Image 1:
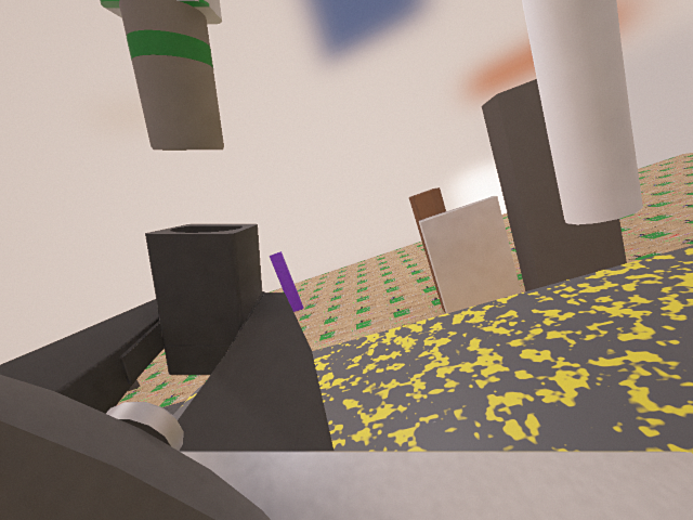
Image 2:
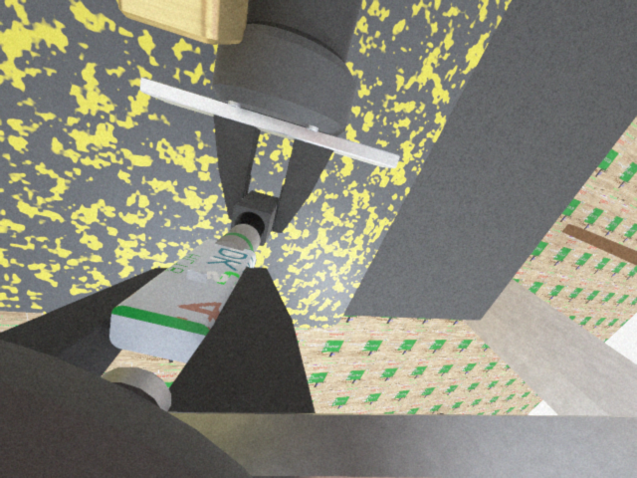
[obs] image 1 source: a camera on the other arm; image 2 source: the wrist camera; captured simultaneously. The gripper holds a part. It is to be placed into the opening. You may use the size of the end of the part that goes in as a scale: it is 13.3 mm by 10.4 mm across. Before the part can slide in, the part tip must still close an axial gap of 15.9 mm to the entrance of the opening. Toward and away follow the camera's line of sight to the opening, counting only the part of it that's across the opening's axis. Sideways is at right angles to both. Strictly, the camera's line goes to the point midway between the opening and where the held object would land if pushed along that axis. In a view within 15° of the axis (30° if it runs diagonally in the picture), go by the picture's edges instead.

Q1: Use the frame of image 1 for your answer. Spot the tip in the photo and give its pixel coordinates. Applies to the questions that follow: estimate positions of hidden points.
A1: (189, 150)
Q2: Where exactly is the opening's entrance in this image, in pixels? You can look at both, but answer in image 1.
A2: (208, 228)
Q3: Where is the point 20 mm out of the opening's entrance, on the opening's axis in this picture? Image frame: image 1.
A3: (196, 128)
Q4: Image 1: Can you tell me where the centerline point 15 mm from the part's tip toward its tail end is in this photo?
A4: (174, 62)
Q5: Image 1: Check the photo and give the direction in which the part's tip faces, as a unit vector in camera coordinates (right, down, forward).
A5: [0.00, 0.93, 0.36]
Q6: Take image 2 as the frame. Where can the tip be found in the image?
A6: (244, 239)
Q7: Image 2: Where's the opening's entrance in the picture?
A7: (249, 226)
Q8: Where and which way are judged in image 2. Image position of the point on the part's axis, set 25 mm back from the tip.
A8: (226, 260)
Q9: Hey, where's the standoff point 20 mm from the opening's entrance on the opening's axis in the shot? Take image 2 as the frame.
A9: (237, 243)
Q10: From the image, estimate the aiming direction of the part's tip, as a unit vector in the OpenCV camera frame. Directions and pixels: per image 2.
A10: [-0.02, -0.29, 0.96]
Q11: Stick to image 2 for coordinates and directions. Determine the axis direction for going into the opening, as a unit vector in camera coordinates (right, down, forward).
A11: [0.02, -0.40, 0.92]
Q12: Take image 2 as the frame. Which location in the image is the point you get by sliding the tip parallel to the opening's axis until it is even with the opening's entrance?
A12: (253, 226)
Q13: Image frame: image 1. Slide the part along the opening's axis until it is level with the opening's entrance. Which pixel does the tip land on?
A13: (199, 228)
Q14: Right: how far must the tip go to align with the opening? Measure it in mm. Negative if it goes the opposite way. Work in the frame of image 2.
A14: -2
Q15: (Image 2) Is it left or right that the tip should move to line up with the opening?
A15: left
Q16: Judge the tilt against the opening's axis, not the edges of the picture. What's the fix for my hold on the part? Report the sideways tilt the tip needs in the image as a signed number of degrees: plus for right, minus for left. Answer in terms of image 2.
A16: 2°
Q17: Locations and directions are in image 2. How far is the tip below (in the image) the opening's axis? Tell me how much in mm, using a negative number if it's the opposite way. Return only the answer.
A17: 0
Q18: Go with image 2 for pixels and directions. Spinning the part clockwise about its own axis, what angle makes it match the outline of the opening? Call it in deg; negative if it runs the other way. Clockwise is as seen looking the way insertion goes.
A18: -1
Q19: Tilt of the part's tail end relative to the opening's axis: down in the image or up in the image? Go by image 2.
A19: up
